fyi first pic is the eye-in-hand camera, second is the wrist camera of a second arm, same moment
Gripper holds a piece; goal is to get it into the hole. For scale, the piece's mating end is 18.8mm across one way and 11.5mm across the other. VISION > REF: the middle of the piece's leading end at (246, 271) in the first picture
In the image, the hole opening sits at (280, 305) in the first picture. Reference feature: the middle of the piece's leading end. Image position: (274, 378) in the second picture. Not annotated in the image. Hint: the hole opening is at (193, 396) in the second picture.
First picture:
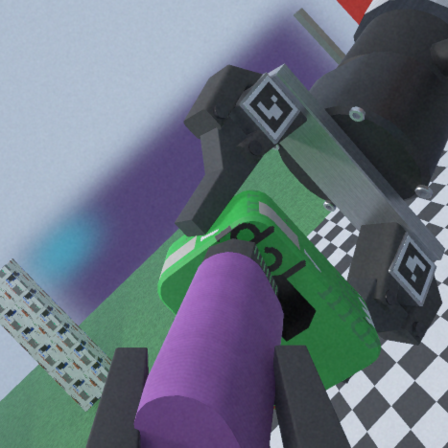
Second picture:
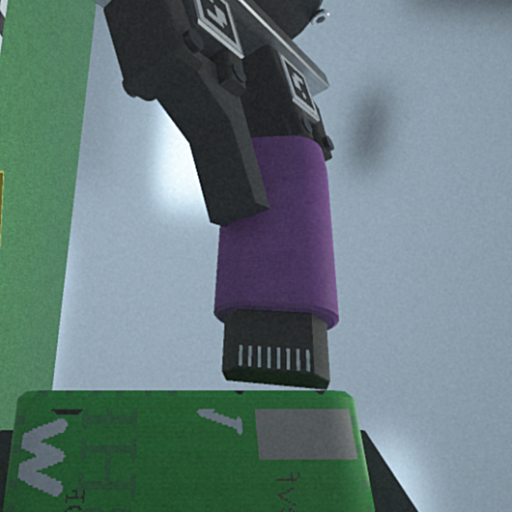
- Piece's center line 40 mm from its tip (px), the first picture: (210, 402)

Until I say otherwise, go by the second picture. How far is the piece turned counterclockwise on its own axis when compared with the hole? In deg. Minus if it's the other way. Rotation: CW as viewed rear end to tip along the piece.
-14

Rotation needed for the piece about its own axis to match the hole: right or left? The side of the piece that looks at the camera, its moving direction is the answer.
Right

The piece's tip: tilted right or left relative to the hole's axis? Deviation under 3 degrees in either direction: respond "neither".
Left
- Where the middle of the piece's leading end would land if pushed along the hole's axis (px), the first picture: (246, 265)

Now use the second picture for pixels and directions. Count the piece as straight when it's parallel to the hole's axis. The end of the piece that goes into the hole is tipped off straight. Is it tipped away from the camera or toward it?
toward
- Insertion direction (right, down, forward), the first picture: [0.11, -0.26, 0.96]
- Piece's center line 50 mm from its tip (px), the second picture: (273, 159)
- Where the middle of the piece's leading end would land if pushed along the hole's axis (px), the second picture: (276, 395)
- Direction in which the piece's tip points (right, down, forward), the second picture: [-0.13, 0.84, -0.53]
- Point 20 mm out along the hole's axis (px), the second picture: (189, 286)
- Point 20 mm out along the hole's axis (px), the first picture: (287, 366)
